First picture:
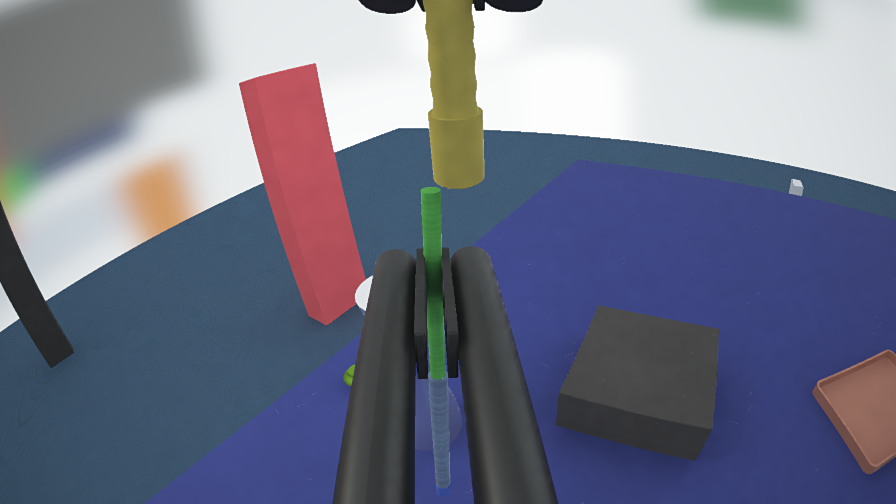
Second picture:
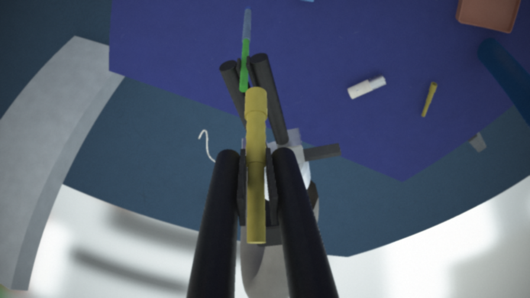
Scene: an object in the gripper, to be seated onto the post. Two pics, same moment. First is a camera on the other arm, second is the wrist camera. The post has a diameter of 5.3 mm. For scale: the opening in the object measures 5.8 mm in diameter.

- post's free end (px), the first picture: x=430, y=190
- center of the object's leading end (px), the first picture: x=459, y=177
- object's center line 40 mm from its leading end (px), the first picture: x=449, y=19
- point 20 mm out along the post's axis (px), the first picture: x=428, y=115
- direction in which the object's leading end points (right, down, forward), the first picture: [0.06, 0.79, 0.61]
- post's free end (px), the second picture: x=243, y=89
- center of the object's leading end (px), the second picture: x=256, y=93
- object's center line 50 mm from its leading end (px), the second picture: x=255, y=168
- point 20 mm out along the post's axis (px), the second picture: x=242, y=110
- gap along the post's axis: 4 mm
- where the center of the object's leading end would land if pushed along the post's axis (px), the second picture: x=256, y=89
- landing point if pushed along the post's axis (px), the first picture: x=459, y=192
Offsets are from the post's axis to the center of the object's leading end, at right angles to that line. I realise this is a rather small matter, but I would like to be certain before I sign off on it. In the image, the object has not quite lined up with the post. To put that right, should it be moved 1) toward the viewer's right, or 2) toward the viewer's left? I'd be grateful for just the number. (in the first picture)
2
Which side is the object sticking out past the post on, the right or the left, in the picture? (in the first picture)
right
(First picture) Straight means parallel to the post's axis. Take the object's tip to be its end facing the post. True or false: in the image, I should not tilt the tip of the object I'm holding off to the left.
False
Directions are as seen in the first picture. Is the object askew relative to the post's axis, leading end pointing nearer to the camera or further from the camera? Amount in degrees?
further, 9°
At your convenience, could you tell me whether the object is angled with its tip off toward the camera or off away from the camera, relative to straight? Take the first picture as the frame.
Away
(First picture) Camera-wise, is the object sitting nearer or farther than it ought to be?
nearer
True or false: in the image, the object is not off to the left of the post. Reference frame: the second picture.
True
